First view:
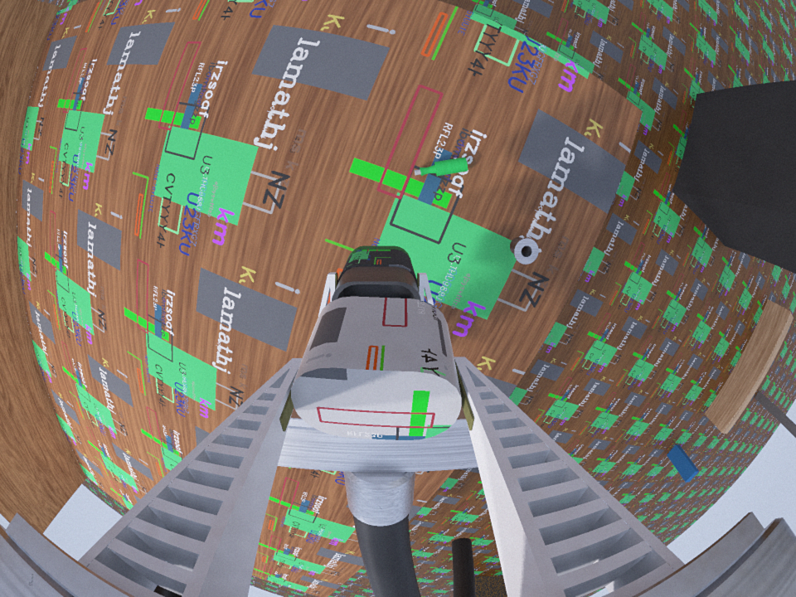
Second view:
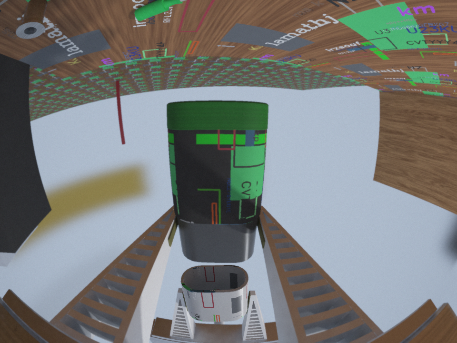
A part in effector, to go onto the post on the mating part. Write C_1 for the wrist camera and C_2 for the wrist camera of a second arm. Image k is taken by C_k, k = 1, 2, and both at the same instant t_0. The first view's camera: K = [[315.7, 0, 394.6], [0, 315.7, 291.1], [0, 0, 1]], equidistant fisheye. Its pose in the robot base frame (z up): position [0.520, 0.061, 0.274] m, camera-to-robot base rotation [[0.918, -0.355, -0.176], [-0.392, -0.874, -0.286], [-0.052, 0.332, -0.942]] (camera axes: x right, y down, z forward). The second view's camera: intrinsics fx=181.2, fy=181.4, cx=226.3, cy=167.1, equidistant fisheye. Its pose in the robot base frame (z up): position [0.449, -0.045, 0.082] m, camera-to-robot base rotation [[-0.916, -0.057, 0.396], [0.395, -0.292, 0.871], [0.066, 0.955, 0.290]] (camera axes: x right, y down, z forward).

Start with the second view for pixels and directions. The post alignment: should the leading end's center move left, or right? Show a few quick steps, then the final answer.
Leading end at [214, 277], post at [217, 247]
Gap along the axis ≈ 29.8 mm
Pushed straight on, it lands at [212, 244]
Its miss has a component of 4.8 px left
Scale that way ≈ 1.83 px/mm
Offset = 4.8 / 1.83 = 2.6 mm
Final answer: right
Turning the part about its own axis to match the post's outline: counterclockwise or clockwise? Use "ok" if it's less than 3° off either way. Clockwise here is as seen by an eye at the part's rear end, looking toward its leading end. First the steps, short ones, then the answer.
Across its leading end, its midline runs from [181, 276] to [248, 275]
Matched to the post, that would run from [181, 276] to [248, 276]
So it's rolled about 1° clockwise
Final answer: ok
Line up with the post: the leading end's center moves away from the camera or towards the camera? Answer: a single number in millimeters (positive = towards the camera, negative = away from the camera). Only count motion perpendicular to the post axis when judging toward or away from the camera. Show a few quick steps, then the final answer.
The second view: leading end at [214, 277], post at [217, 247]
The first view: leading end at [382, 333], post at [376, 306]
Let g be the gap along the axis, d the offset away from the second view's camera, and s the offset to the right in the second view
s ≈ -2.6 mm
In the second view it looks 20.2 mm out along the axis: 0.74 g - 0.68 d - 0.01 s = 20.2
In the first view it looks 8.7 mm out along the axis: 0.38 g - 0.93 d + 0.02 s = 8.7
Solving: g = 29.8 mm, d = 2.8 mm
Final answer: +2.8
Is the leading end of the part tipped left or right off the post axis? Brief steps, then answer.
Leading end at [214, 277]
30 mm back along its center line: [217, 305]
If it were straight, that would be at [215, 300]
The difference has a component of 1.5 px right
At about 1.34 px/mm, that's 1.5 / 1.34 = 1.1 mm
Its rear end leans asin(1.1 / 30) = 2° that way, so its leading end points left
Final answer: left
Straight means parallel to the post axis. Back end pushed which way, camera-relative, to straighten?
Away from the camera.
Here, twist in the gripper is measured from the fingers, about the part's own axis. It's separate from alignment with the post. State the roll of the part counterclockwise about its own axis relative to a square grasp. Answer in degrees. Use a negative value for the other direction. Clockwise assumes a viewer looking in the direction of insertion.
-2
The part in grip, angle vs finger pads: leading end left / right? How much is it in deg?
3° left
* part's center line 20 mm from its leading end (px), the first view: [378, 374]
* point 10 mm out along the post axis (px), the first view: [375, 316]
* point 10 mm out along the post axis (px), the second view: [218, 260]
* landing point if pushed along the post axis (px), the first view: [382, 301]
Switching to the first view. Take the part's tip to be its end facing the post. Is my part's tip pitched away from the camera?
No.
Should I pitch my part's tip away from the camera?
Yes.
